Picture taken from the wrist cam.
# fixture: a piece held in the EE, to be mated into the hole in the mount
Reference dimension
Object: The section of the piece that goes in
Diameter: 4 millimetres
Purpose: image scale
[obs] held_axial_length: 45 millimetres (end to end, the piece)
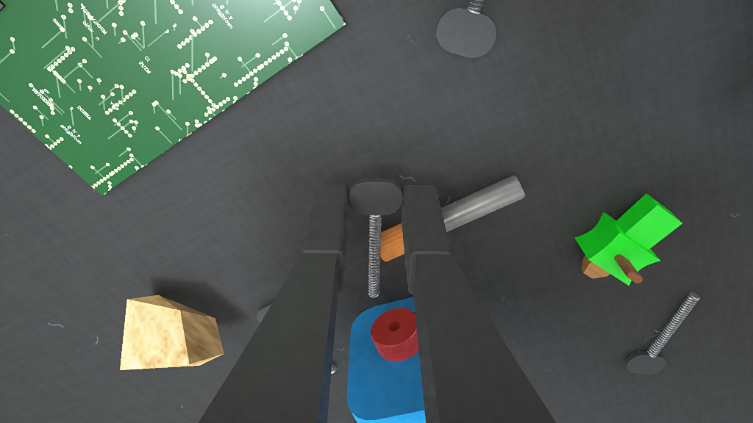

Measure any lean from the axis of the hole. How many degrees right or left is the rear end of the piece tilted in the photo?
18° right.
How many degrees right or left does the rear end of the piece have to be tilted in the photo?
18° left.
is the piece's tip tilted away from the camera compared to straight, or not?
yes
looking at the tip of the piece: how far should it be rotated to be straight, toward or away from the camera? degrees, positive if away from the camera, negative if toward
-6°
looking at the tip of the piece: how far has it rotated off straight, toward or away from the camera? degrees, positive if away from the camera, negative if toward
+6°
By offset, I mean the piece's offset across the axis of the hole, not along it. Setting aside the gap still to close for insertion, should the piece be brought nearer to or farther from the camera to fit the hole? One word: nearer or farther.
nearer
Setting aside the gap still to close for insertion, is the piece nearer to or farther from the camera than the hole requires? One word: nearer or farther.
farther
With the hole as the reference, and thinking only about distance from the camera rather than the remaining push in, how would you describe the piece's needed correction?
Closer to the camera
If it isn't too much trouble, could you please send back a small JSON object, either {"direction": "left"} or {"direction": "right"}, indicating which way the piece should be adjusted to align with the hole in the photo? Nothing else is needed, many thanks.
{"direction": "right"}
